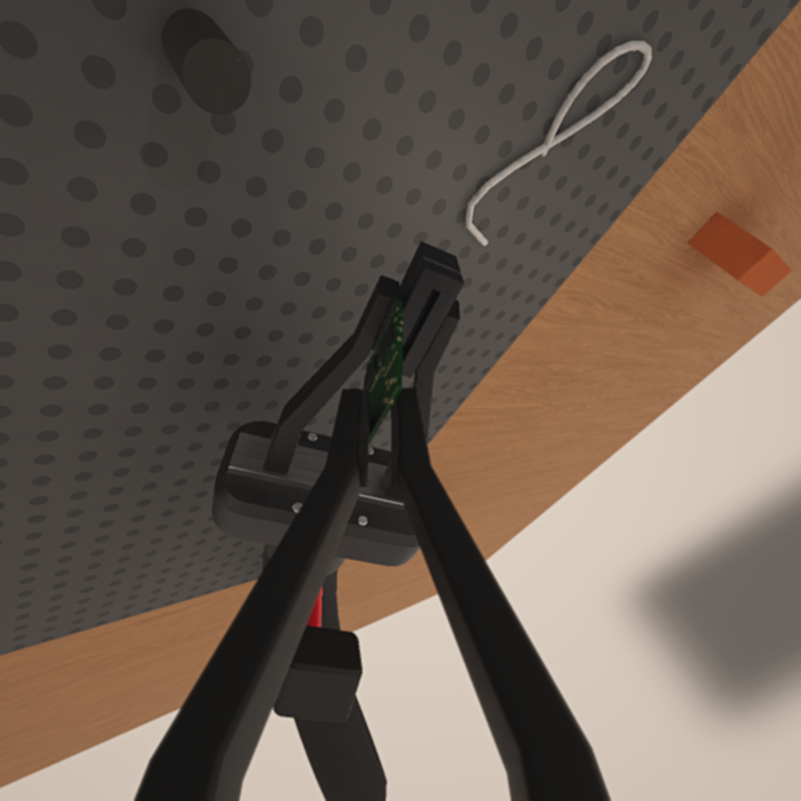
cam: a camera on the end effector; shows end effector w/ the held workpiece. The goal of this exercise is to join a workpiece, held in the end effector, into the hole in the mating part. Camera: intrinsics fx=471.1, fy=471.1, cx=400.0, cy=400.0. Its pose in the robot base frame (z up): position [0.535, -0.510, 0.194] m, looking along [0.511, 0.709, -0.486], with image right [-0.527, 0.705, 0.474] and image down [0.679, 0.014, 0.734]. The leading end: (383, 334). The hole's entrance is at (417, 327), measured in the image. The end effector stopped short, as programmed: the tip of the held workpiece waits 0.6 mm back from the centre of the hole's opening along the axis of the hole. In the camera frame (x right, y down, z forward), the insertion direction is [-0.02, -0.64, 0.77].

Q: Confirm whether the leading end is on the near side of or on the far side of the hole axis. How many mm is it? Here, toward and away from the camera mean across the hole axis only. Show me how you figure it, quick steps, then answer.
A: Leading end at (383, 334), hole at (417, 327)
Gap along the axis ≈ 0.6 mm
Pushed straight in, it lands at (383, 333)
Its miss has a component of 4.3 px to the far side
Scale that way ≈ 2.5 px/mm
Offset = 4.3 / 2.5 = 1.7 mm
Final answer: Far side, 1.7 mm

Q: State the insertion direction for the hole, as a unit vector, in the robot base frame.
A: [-0.03, 0.52, -0.85]

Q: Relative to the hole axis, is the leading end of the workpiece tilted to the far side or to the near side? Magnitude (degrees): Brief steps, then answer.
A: If it were straight, the workpiece would be seen about 32° from end-on
It's seen about 33° from end-on
Its rear end leans 33 - 32 = 1° to the far side, so its leading end points to the near side
Final answer: Near side, 1 degree

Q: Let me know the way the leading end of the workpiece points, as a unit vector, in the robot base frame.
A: [-0.06, 0.53, -0.84]

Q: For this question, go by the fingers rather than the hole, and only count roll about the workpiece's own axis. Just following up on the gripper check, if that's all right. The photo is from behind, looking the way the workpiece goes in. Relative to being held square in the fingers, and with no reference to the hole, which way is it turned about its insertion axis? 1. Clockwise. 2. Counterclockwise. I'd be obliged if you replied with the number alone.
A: 1

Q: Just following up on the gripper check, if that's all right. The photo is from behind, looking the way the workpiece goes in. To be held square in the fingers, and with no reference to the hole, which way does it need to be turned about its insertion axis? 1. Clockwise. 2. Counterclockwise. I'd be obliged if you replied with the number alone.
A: 2

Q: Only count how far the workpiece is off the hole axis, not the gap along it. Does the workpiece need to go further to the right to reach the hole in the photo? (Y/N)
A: Y

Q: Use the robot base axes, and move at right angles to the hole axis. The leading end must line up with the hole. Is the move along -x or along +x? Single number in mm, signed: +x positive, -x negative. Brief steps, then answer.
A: Move right ≈ 11.7 mm, along [-0.56, 0.70, 0.44]
Move to the far side ≈ -1.7 mm, along [0.83, 0.49, 0.27]
x: 11.7 × -0.56 + -1.7 × 0.83 = -8.0 mm
Final answer: -8.0
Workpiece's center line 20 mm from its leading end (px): (381, 369)
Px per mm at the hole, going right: 2.9
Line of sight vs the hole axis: 31 degrees
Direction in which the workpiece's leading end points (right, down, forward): [0.01, -0.65, 0.76]
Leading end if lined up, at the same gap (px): (417, 328)
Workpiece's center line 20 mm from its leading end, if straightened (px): (383, 368)
